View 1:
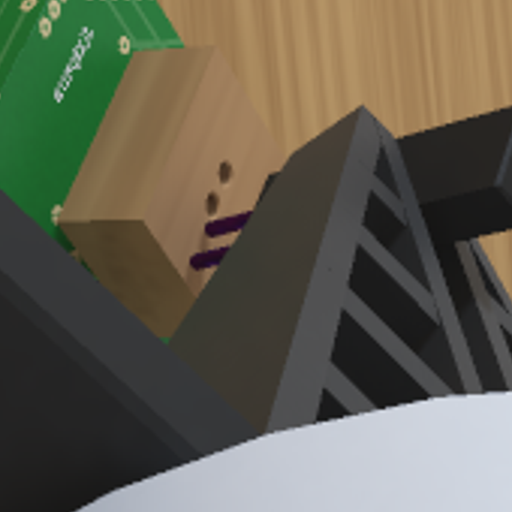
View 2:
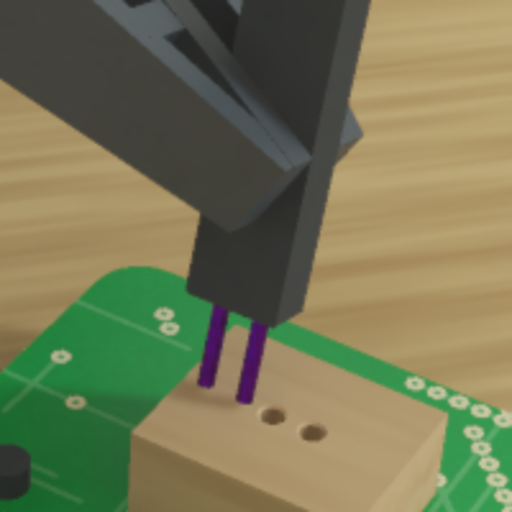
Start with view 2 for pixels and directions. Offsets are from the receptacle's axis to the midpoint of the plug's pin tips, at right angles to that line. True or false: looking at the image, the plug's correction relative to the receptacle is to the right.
True

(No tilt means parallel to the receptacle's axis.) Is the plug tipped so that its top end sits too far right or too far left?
right

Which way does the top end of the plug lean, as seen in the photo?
Right

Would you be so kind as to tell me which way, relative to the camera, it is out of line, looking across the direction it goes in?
Away from the camera

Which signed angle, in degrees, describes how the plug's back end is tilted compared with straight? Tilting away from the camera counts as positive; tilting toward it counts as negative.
+16°

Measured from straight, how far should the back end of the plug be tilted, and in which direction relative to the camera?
16°, toward the camera
